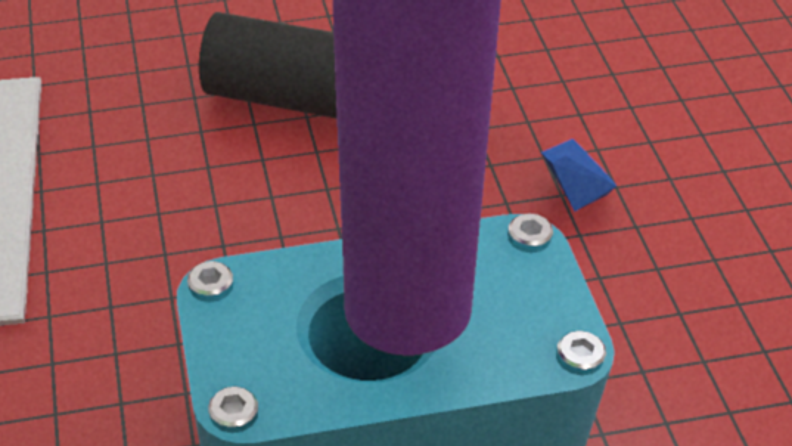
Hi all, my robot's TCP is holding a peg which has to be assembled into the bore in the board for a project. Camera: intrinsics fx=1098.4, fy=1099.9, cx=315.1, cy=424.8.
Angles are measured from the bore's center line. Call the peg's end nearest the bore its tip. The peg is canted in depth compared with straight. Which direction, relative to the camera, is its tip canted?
Toward the camera
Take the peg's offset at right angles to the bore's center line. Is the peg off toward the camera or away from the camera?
toward the camera
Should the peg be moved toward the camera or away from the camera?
away from the camera
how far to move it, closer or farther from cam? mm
farther, 3.6 mm
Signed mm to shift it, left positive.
5.5 mm
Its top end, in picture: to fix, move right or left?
right
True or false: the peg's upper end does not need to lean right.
false
